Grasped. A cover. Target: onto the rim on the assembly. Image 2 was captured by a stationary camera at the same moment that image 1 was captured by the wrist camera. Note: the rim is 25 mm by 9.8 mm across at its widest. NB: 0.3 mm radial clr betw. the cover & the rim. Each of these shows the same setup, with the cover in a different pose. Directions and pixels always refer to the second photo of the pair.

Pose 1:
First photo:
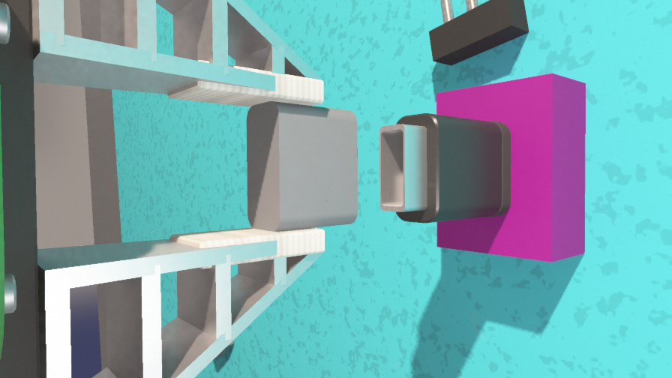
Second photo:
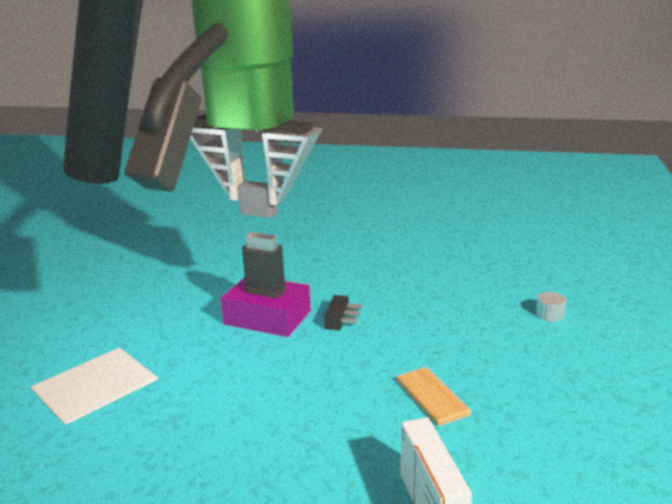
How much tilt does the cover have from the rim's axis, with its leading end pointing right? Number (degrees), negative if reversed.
0
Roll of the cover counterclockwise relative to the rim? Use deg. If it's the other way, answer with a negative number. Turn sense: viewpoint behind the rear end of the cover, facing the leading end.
0
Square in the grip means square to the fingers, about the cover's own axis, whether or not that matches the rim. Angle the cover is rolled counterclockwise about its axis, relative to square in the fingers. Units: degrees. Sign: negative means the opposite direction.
0
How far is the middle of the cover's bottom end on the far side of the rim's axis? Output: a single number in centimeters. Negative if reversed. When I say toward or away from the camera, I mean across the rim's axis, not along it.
0.00
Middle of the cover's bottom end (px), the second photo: [259, 213]

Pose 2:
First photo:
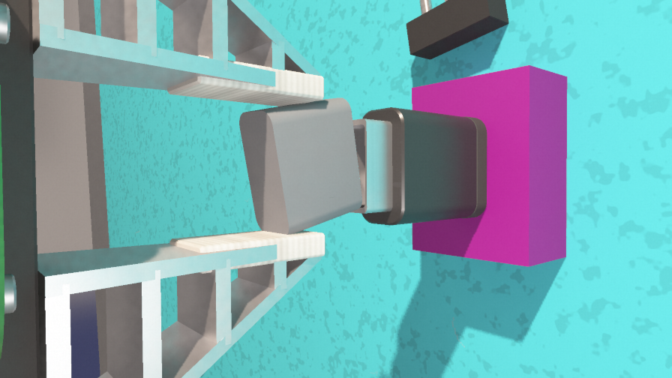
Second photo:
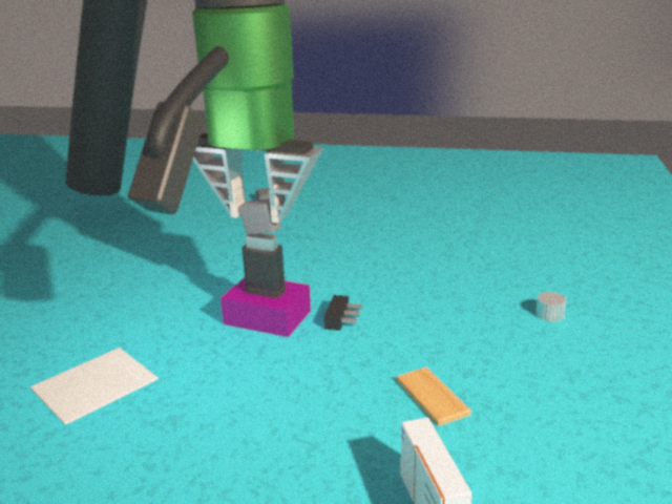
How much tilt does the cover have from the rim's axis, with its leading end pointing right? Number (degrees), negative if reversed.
11
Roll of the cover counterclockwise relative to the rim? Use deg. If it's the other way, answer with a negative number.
-4
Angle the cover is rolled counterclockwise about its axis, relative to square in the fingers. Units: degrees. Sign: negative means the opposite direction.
-4
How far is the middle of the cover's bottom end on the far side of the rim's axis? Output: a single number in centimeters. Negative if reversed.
-0.16
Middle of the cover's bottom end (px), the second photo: [263, 230]
